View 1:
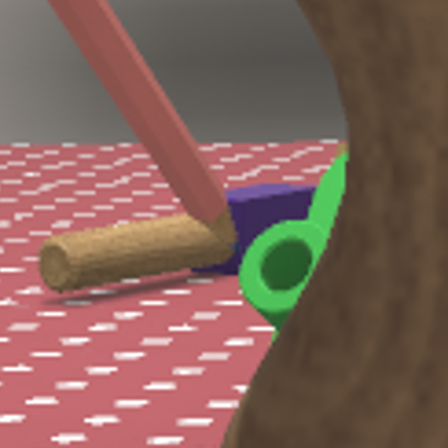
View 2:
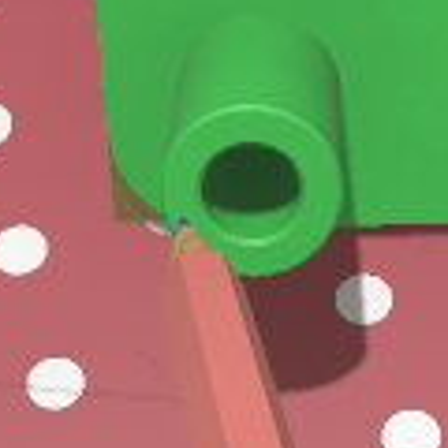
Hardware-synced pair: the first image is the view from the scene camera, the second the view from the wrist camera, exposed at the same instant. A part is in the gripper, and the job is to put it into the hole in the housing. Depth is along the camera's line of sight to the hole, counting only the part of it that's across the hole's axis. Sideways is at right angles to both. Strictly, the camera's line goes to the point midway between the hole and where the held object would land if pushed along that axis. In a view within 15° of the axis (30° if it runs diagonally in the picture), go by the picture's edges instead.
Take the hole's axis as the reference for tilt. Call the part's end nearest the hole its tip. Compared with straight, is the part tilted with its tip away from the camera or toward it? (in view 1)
It's tilted with its tip away from the camera.
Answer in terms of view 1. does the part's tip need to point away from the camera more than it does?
no
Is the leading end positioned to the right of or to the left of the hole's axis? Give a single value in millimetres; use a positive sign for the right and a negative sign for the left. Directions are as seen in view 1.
-3.8
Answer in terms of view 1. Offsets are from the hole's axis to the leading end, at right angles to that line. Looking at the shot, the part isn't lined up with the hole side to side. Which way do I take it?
Right
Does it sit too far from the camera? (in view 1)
Yes.
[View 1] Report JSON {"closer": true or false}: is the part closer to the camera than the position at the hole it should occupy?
{"closer": false}
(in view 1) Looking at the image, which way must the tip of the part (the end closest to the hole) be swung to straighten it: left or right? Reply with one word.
right
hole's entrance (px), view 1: (284, 265)
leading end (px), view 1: (238, 250)
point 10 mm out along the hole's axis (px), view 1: (257, 237)
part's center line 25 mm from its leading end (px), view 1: (190, 176)
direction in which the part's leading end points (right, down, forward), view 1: [0.34, 0.52, 0.78]
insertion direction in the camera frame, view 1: [0.49, 0.50, 0.72]
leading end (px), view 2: (182, 220)
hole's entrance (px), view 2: (251, 194)
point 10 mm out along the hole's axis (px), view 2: (247, 237)
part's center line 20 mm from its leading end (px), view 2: (205, 305)
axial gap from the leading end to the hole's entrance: 5.2 mm
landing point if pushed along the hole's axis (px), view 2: (185, 198)
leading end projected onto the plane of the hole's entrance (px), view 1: (252, 265)
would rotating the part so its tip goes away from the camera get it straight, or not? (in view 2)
no
